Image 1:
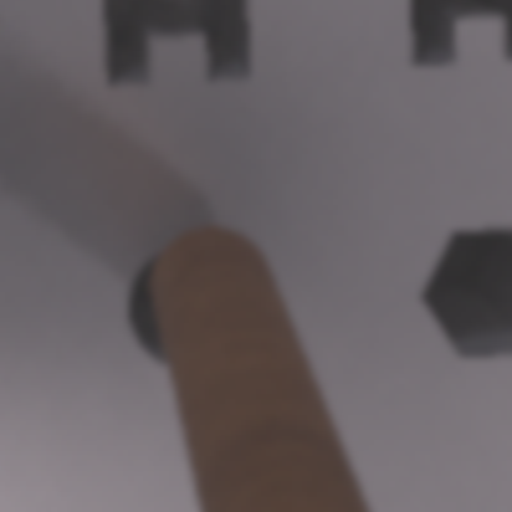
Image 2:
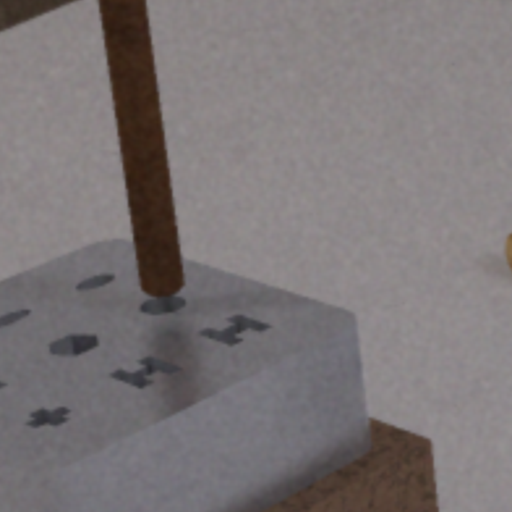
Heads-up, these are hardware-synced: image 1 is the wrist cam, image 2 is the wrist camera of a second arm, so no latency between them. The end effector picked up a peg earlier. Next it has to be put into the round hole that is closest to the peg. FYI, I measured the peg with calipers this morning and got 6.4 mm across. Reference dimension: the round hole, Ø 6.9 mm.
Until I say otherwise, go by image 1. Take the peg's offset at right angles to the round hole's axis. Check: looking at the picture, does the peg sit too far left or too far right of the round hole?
Too far right
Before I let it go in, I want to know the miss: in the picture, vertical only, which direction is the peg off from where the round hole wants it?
Up
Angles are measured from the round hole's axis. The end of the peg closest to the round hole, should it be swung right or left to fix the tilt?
It should be swung left.
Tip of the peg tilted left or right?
Right
